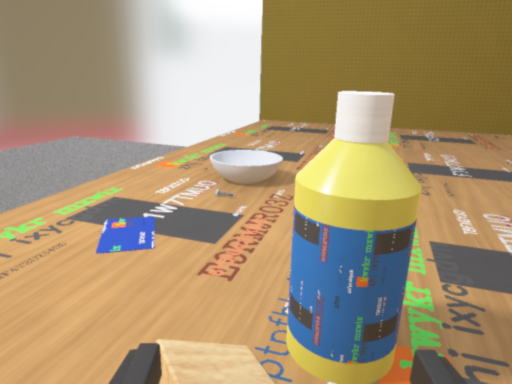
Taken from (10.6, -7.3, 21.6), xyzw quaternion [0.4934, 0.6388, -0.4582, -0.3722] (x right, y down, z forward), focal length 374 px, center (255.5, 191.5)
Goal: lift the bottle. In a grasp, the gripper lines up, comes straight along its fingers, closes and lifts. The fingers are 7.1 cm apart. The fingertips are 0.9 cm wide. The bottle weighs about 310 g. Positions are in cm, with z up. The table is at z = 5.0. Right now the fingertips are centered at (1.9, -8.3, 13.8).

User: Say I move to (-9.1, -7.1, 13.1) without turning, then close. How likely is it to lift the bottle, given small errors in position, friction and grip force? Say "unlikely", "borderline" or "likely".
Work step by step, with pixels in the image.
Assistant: Open fingertips: (276, 233) and (404, 236)
Their height above the table: 8.1 cm
Way in: a finger hits the bottle at (409, 252).
Answer: unlikely

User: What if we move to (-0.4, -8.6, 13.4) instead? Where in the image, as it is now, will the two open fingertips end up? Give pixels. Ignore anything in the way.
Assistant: (185, 321) and (390, 326)

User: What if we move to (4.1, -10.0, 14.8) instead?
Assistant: (47, 375) and (354, 382)

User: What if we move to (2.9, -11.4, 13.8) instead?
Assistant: (43, 362) and (299, 368)
